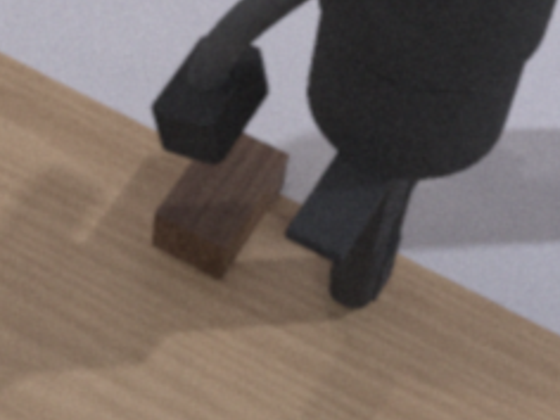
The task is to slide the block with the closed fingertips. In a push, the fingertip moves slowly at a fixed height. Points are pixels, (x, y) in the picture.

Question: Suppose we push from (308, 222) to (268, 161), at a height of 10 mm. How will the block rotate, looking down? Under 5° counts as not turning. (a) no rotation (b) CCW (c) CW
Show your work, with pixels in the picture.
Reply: In the picture, it goes mostly up.
The center of mass is at (220, 199).
The push's line passes right of the center of mass.
Pushing up, right of the center of mass, turns it counterclockwise.
Answer: b
